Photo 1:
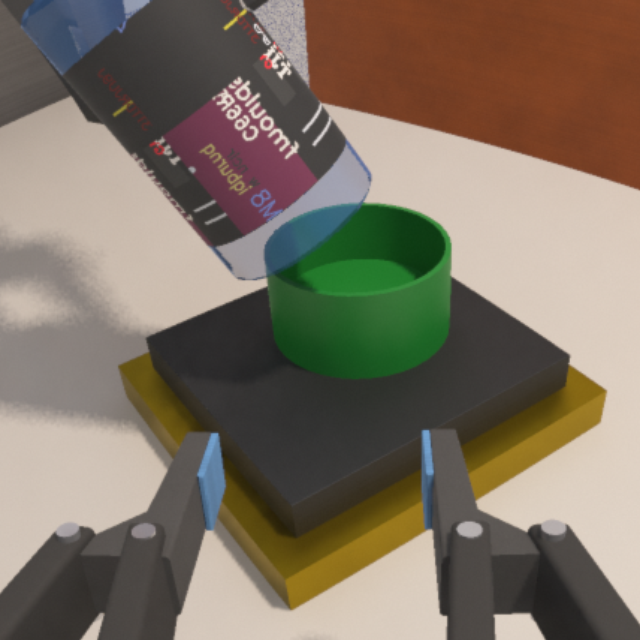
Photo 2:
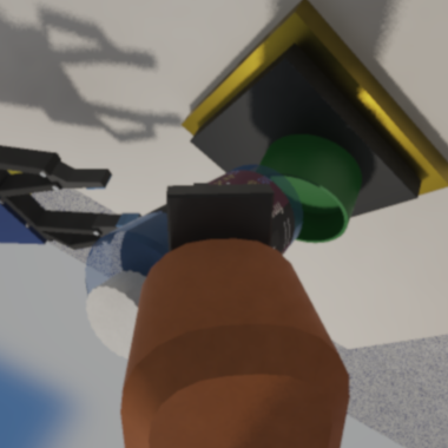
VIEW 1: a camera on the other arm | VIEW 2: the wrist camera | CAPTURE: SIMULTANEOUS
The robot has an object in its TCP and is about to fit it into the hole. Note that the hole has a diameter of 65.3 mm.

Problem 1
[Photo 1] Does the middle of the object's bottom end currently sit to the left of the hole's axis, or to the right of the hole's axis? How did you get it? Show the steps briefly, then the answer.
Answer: Leading end at (303, 225), hole at (357, 244)
Gap along the axis ≈ 17.2 mm
Pushed straight in, it lands at (307, 267)
Its miss has a component of 51.6 px left
Scale that way ≈ 2.76 px/mm
Offset = 51.6 / 2.76 = 18.7 mm
Answer: left
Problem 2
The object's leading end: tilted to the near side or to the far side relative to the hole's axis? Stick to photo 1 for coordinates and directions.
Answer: near side
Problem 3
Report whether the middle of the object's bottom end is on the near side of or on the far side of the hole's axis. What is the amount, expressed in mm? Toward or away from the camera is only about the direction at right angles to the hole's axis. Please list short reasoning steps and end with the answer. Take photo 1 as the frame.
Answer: Photo 1: leading end at (303, 225), hole at (357, 244)
Photo 2: leading end at (257, 210), hole at (294, 211)
Let g be the gap along the axis, d the offset away from photo 1's camera, and s the offset to the right in photo 1
s ≈ -18.7 mm
In photo 1 it looks 7.7 mm out along the axis: 0.87 g + 0.49 d + 0.02 s = 7.7
In photo 2 it looks -21.0 mm across the axis (right is positive): 0.89 d + 0.45 s = -21.0
Solving: g = 17.2 mm, d = -14.1 mm
Answer: near side, 14.1 mm
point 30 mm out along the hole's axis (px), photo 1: (354, 171)
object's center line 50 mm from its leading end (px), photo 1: (214, 113)
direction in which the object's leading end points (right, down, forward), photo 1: [0.55, 0.64, 0.54]
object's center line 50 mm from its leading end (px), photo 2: (219, 240)
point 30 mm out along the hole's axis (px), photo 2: (278, 247)
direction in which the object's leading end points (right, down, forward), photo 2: [0.47, -0.33, 0.82]
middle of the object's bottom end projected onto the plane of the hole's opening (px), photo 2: (267, 190)
